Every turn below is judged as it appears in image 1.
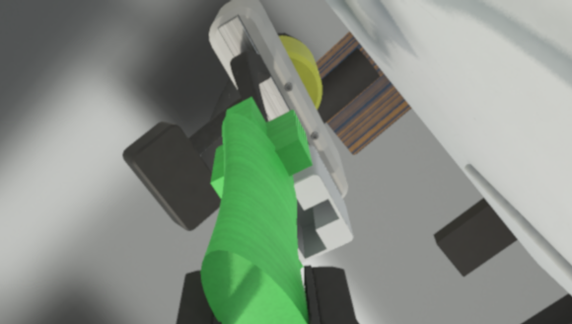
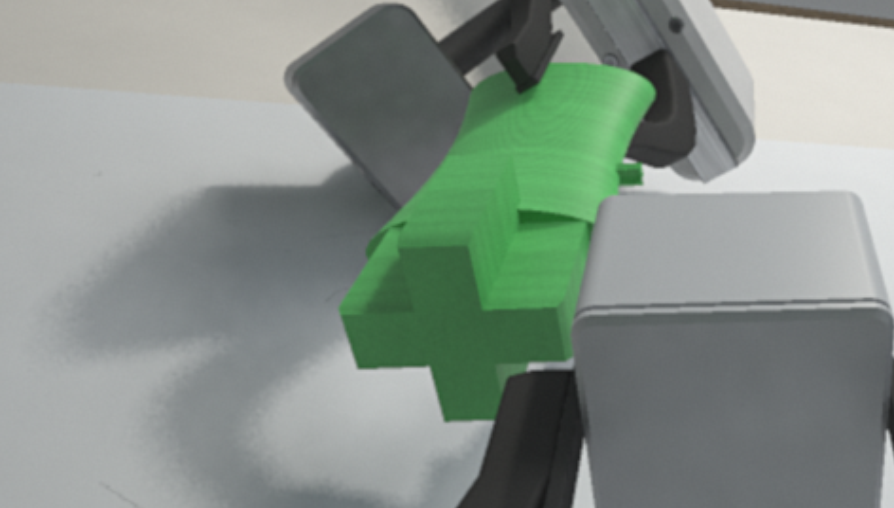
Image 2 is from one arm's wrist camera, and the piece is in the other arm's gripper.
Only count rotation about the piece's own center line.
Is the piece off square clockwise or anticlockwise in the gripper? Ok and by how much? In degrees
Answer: anticlockwise, 27°
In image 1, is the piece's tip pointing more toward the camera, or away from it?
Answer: away
